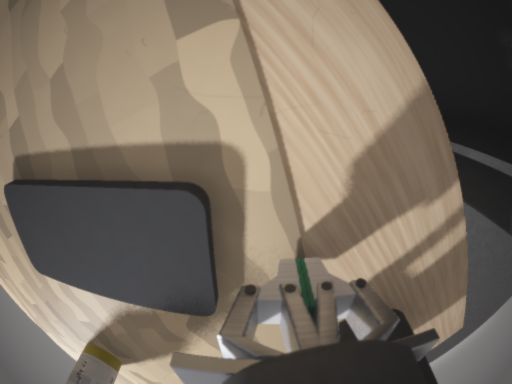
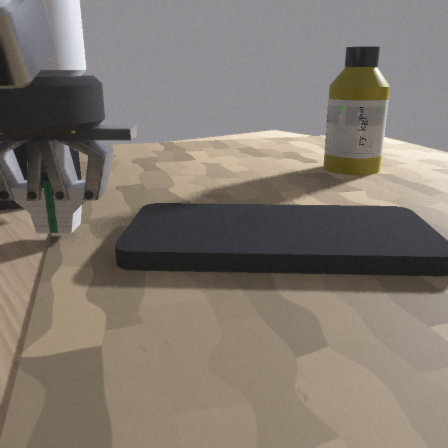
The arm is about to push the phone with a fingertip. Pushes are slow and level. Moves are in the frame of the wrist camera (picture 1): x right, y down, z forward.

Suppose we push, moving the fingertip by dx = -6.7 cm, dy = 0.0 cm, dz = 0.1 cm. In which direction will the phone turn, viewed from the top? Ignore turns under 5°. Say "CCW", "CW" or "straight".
straight

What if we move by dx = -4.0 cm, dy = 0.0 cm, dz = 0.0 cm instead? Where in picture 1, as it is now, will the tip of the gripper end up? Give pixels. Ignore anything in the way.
(215, 271)
